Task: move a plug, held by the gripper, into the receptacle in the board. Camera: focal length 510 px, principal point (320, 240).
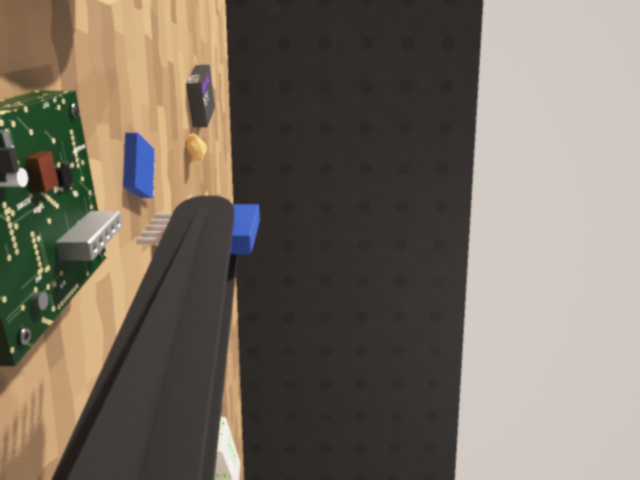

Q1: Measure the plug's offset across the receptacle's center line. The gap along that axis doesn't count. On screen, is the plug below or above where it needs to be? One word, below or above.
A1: above

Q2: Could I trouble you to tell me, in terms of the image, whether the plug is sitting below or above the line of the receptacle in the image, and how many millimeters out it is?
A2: Above, 1.9 mm

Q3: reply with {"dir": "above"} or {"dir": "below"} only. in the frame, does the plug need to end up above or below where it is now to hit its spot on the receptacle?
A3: {"dir": "below"}

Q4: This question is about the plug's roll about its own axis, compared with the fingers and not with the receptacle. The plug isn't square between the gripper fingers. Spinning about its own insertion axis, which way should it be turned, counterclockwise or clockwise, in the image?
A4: counterclockwise

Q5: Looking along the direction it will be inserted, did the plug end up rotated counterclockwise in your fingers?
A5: No

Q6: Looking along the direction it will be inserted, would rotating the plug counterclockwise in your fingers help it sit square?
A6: Yes
